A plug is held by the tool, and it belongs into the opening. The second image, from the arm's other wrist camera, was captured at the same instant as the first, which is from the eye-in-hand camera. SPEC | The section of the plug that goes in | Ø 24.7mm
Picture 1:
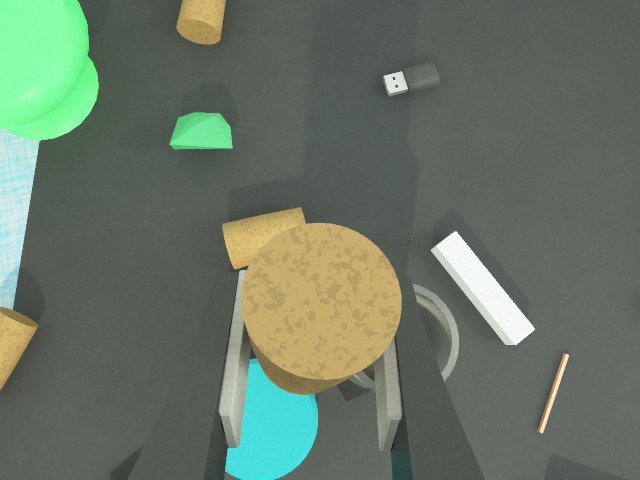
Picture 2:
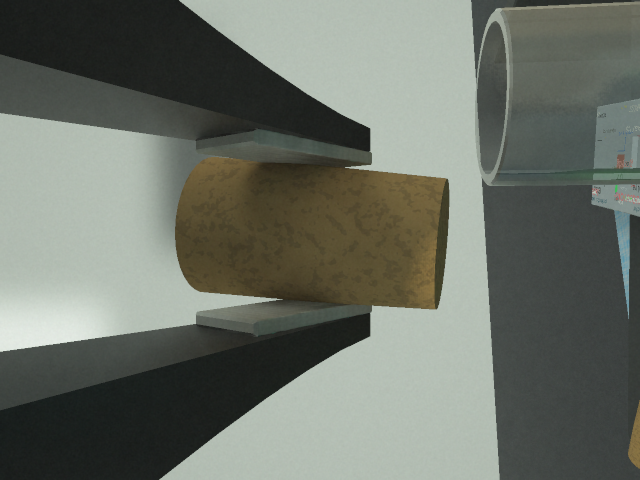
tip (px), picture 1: (303, 346)
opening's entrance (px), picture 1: (401, 339)
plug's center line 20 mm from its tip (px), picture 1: (310, 328)
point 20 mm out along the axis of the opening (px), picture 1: (417, 339)
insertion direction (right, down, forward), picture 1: [-0.01, 0.20, 0.98]
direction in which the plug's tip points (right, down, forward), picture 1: [-0.10, 0.38, 0.92]
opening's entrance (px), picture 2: (489, 100)
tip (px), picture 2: (442, 244)
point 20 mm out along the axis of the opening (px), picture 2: (372, 103)
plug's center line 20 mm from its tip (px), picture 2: (329, 234)
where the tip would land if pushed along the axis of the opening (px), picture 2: (492, 244)
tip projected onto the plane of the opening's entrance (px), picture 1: (304, 346)

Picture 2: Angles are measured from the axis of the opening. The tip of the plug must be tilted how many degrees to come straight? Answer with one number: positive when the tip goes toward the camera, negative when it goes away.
-11.4°

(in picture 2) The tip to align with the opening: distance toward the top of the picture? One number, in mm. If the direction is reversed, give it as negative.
24

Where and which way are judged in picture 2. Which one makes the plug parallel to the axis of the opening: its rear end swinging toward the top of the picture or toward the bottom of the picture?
down

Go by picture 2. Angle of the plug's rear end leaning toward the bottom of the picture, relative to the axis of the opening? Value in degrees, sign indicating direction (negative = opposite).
-3.3

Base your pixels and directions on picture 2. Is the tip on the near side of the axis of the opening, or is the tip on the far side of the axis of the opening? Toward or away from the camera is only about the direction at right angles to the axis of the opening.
near side

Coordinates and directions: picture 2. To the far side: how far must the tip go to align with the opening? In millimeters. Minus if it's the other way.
5
